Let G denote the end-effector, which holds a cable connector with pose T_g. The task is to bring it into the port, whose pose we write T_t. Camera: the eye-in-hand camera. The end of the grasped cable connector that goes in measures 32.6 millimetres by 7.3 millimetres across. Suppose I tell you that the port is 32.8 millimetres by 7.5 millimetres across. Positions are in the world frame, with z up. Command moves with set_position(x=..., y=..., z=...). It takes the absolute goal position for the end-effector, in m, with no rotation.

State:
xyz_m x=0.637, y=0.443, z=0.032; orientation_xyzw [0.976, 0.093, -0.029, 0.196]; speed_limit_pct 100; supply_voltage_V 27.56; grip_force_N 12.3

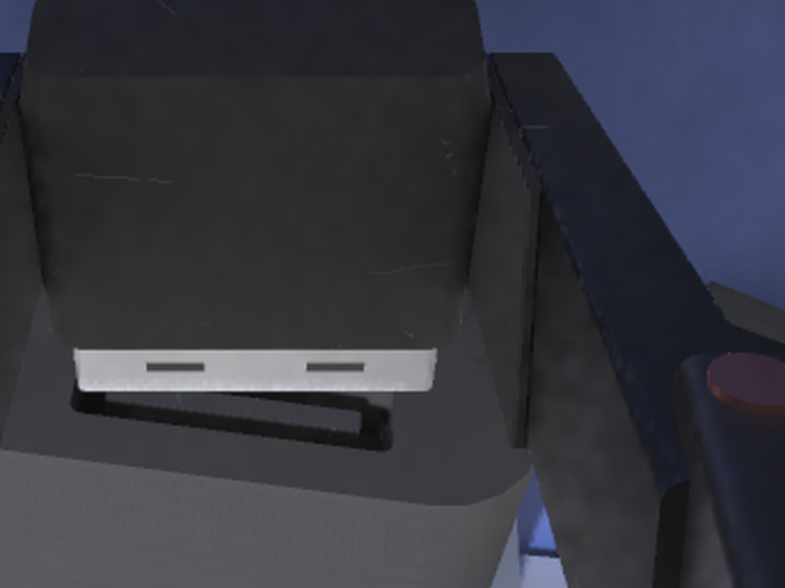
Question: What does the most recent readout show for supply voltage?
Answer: 27.56 V

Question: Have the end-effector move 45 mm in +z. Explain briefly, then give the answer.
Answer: Now at x=0.637, y=0.443, z=0.032
Move by x=0.000, y=0.000, z=0.045
x: 0.637 + 0.000 = 0.637
y: 0.443 + 0.000 = 0.443
z: 0.032 + 0.045 = 0.077
So: set_position(x=0.637, y=0.443, z=0.077)
